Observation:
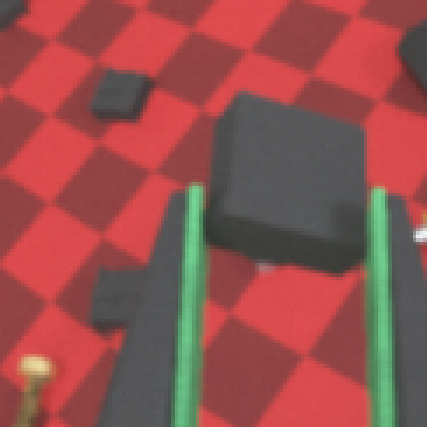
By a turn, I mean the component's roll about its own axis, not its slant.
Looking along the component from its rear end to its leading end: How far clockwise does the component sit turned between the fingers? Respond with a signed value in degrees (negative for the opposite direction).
25

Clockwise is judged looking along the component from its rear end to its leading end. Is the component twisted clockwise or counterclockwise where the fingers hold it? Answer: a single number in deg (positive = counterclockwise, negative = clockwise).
-25
